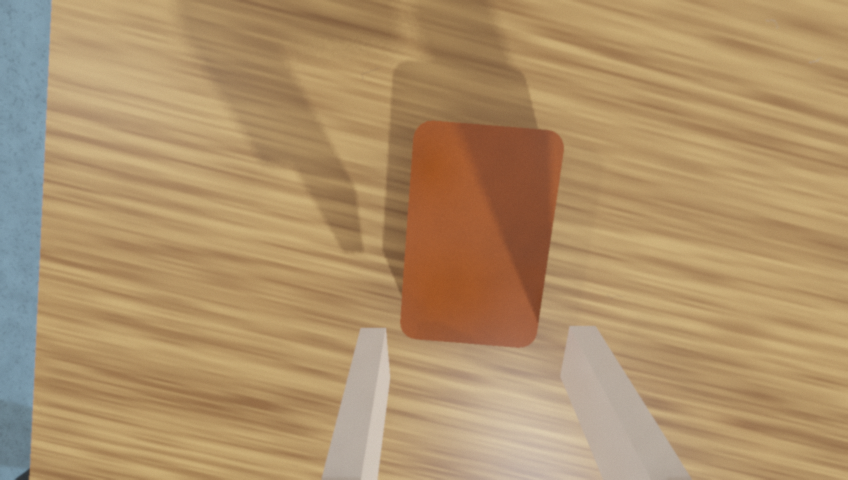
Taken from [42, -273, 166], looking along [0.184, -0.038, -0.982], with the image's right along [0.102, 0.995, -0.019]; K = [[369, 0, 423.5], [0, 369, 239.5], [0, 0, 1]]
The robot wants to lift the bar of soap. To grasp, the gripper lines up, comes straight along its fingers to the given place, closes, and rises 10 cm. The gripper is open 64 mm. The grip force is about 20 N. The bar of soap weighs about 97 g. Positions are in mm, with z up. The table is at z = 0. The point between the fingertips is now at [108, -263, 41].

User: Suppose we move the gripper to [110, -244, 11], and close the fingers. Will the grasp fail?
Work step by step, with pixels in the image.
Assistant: Open fingertips: [437, 318] and [582, 317]
Their height above the table: 11 mm
Way in: a finger hits the bar of soap at [436, 341].
Answer: Yes
